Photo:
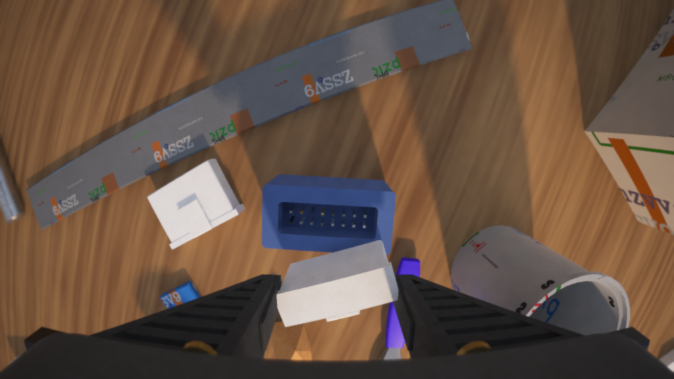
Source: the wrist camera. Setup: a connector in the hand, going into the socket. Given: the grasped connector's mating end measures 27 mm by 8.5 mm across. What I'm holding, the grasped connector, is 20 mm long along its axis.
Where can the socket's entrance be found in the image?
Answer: (327, 220)

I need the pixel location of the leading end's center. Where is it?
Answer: (339, 265)

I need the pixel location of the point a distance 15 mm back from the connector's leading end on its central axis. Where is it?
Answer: (337, 288)

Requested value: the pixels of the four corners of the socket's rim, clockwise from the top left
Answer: (278, 201), (378, 207), (375, 239), (277, 233)

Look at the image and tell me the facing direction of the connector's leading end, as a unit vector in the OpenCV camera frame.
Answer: [0.04, -0.19, 0.98]

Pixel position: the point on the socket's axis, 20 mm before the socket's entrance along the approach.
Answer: (324, 242)

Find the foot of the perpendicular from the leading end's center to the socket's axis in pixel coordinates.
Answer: (327, 222)

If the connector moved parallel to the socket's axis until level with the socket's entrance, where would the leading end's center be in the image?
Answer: (339, 262)

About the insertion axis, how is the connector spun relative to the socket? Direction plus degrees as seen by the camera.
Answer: CCW 20°

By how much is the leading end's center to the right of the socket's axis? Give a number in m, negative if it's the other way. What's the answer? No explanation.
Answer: 0.0040

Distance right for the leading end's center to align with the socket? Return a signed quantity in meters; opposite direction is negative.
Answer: -0.0040

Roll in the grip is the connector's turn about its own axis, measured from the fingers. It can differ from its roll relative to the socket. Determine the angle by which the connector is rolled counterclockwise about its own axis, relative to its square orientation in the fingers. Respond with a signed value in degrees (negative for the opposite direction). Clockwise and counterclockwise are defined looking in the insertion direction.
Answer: 17

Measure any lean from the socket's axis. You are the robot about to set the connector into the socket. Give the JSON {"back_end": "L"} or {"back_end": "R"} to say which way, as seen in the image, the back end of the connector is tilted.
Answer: {"back_end": "L"}

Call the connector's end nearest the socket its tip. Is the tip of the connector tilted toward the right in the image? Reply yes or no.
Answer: yes

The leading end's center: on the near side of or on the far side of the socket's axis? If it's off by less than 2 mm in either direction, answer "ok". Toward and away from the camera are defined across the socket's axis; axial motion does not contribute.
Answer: far side

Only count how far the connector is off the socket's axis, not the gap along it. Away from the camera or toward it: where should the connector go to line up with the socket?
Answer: Toward it
